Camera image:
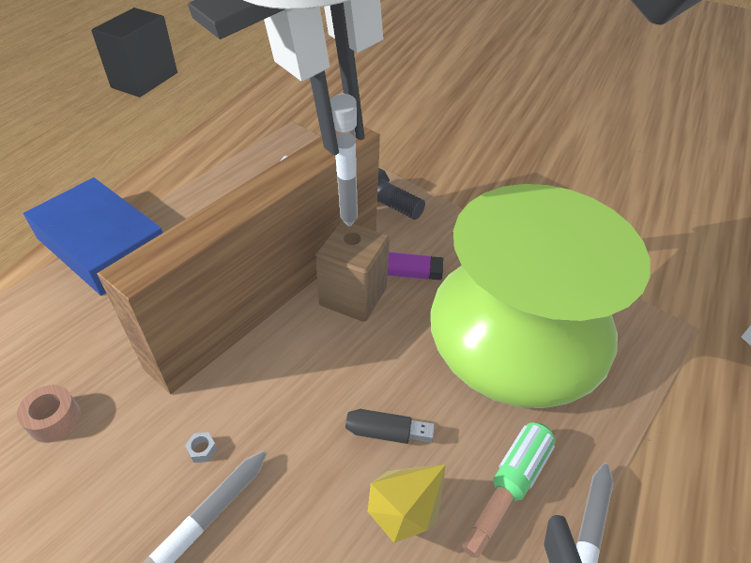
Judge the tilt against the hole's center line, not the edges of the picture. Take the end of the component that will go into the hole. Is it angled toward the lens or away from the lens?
Away from the lens
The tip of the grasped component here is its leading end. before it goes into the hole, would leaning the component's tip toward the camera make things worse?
no
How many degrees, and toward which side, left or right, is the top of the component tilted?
2 degrees, left
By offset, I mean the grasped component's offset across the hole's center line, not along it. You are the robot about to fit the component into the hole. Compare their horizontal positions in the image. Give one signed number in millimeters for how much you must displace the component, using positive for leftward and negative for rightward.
-2 mm
